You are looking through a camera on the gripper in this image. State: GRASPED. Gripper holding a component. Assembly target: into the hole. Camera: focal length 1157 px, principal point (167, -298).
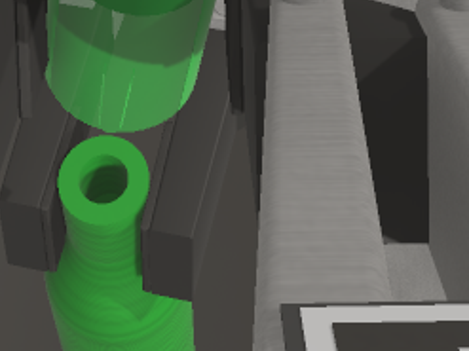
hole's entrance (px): (103, 178)
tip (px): (110, 122)
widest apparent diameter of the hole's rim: 51 px
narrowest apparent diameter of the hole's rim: 48 px
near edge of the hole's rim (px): (107, 203)
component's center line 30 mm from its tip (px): (129, 8)
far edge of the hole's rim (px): (100, 155)
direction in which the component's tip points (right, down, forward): [-0.11, 0.74, 0.66]
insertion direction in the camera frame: [0.03, 0.74, 0.68]
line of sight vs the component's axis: 28°
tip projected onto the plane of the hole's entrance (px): (121, 200)
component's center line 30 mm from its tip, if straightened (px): (95, 10)
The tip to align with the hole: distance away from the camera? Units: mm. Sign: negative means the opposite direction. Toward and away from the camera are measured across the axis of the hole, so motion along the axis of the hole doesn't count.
4.2
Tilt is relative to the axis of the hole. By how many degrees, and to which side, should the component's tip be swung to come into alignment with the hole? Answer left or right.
9 degrees, right
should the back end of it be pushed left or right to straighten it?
left
